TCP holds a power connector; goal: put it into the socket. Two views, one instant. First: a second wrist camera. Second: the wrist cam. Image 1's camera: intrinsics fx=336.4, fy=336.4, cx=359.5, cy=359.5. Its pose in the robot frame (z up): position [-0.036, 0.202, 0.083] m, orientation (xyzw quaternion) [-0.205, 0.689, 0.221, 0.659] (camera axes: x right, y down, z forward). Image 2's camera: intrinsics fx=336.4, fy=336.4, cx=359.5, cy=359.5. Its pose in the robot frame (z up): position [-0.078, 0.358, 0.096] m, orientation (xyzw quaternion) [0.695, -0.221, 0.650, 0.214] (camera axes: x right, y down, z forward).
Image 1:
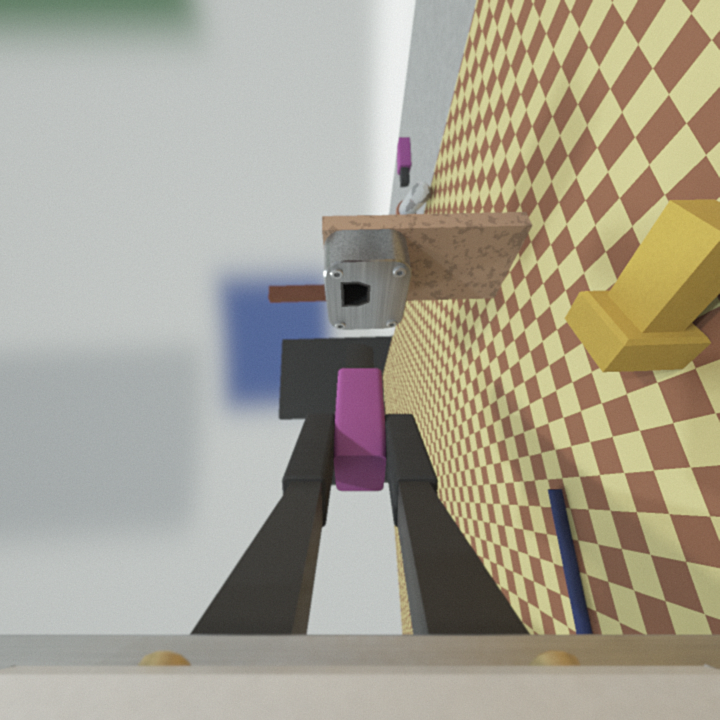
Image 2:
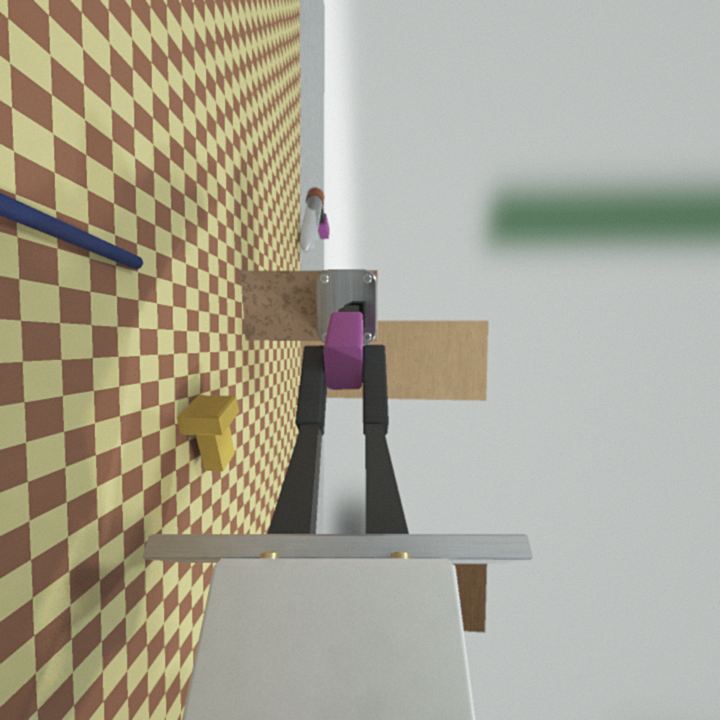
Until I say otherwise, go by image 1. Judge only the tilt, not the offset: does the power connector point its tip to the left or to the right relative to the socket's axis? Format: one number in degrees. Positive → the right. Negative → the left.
2
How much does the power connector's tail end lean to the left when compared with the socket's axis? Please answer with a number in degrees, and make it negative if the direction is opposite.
2
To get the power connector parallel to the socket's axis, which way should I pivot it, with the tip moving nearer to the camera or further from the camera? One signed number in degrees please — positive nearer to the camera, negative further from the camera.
18
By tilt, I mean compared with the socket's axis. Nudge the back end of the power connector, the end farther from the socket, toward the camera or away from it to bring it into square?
Away from it
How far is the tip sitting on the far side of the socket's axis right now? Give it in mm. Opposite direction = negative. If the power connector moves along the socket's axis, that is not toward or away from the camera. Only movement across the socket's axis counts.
0.8
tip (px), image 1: (360, 356)
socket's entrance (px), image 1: (355, 294)
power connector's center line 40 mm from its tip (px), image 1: (360, 443)
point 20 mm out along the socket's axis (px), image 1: (357, 332)
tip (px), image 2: (348, 317)
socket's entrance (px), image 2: (354, 314)
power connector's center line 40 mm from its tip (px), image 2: (344, 355)
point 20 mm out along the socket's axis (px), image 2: (351, 317)
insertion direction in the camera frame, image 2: [0.06, -0.21, 0.98]
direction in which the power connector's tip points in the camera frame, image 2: [0.01, -0.49, 0.87]
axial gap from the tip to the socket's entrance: 31.1 mm
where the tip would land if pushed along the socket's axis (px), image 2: (353, 313)
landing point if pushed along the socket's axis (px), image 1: (356, 295)
